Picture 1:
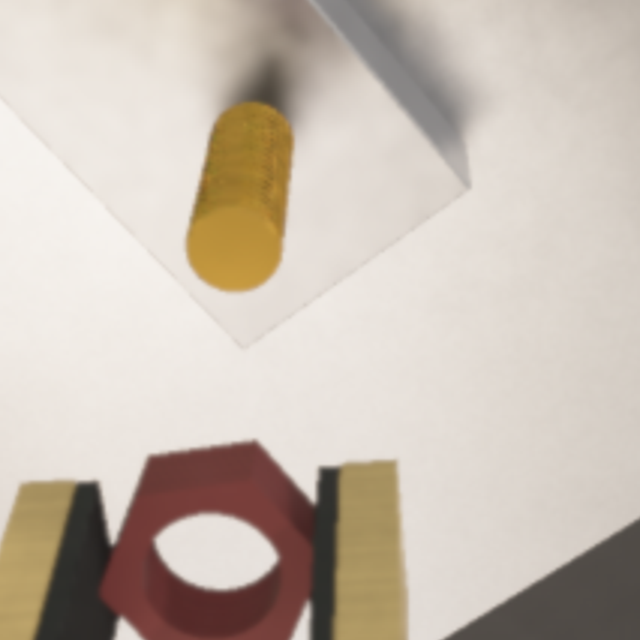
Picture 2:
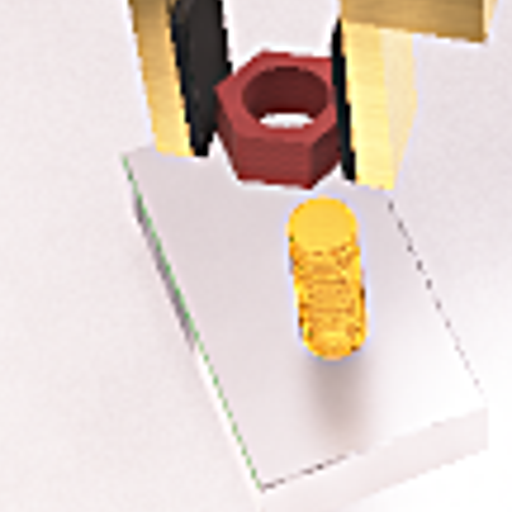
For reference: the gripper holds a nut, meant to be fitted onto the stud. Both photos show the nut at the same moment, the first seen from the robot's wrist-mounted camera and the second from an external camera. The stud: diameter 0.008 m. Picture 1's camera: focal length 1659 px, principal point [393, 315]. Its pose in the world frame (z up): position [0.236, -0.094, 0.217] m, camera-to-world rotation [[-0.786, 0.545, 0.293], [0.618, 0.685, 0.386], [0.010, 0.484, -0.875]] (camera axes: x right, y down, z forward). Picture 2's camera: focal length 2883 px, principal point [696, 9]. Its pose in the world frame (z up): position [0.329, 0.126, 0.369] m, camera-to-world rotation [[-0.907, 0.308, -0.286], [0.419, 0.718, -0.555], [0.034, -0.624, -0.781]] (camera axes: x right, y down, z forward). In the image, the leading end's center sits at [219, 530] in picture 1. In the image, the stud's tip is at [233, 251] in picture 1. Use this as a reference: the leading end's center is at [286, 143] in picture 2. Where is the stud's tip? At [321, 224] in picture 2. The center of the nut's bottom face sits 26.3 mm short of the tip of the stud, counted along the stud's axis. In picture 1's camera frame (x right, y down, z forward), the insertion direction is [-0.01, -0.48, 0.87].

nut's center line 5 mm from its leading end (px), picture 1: [213, 564]
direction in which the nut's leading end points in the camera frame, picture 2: [-0.09, 0.74, 0.67]
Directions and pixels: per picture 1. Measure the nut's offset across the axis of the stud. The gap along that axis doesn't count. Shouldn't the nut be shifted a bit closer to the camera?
Yes
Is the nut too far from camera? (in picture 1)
Yes
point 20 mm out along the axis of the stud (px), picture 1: [211, 382]
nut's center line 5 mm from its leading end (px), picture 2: [286, 108]
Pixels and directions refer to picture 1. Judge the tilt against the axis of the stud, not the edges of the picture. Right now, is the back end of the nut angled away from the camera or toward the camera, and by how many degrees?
Toward the camera, 10 degrees
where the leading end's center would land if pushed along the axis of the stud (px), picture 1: [245, 338]
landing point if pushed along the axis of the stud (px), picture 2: [304, 283]
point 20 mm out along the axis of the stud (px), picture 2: [309, 118]
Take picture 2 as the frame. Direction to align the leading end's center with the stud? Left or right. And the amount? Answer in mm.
right, 2.6 mm
